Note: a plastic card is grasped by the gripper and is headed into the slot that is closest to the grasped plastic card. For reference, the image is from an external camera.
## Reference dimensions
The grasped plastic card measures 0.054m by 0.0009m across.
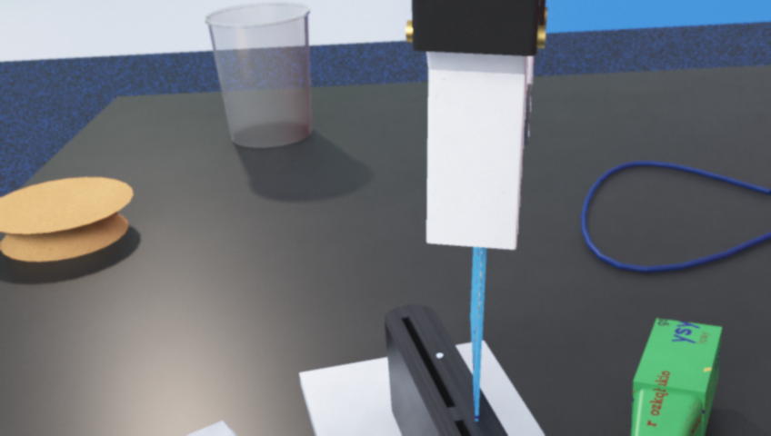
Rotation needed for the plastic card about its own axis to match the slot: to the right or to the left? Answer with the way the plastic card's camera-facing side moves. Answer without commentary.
Right

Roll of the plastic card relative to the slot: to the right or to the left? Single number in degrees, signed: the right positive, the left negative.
-16

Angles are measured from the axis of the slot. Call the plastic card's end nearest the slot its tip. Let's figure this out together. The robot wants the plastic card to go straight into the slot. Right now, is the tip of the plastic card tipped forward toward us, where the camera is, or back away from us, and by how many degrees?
Back away from us, 3 degrees.

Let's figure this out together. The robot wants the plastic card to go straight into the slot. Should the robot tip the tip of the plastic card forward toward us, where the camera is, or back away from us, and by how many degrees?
Forward toward us, 3 degrees.

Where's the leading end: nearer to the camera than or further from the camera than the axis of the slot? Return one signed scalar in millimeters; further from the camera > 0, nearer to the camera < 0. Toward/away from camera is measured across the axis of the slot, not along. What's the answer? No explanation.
-8.0

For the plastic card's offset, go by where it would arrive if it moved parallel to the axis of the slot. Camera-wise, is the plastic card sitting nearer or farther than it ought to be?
nearer

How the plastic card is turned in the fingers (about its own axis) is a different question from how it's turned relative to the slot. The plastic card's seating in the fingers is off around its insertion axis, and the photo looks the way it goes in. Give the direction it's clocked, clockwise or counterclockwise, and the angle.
counterclockwise, 7°

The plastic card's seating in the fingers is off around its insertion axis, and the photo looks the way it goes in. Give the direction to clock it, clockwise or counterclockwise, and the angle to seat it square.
clockwise, 7°

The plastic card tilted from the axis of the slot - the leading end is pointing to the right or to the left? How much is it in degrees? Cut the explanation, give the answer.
Left, 4°

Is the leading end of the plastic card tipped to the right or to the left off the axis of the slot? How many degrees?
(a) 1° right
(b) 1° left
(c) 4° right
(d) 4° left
d

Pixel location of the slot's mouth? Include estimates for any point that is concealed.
(426, 358)

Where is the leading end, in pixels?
(474, 365)

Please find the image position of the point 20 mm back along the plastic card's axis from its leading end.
(476, 308)

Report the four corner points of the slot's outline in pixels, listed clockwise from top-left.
(401, 318), (408, 316), (455, 405), (447, 407)

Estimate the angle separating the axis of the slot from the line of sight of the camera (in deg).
59°

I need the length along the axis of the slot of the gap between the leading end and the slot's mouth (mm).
1.7 mm

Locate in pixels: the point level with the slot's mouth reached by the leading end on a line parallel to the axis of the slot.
(474, 370)
